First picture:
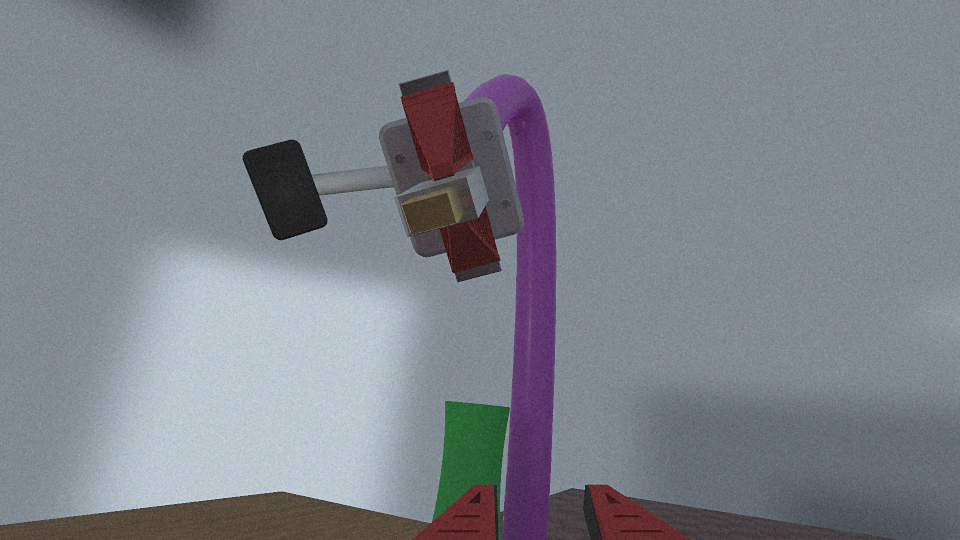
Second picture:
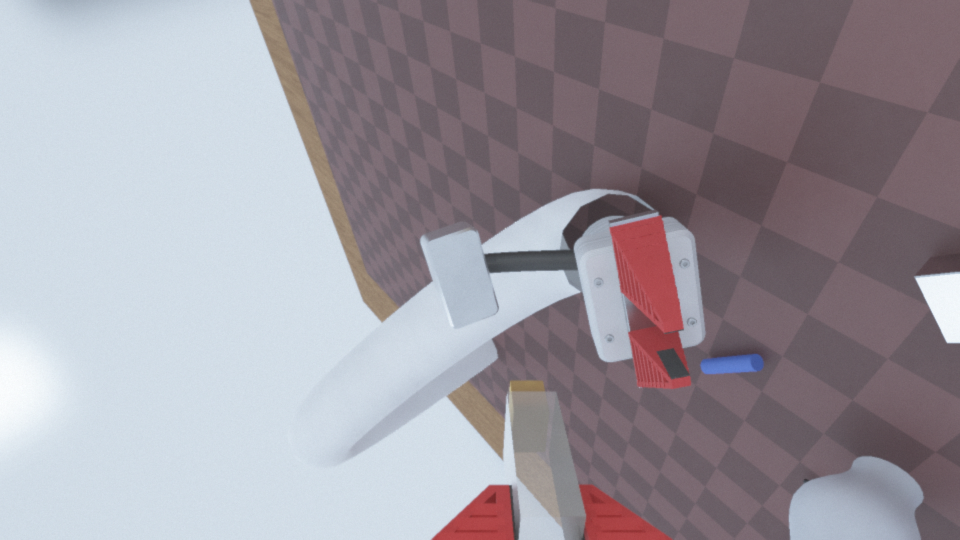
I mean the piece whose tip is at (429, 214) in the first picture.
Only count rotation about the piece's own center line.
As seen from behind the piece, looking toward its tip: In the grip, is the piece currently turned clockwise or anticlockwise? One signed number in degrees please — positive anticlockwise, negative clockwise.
-1
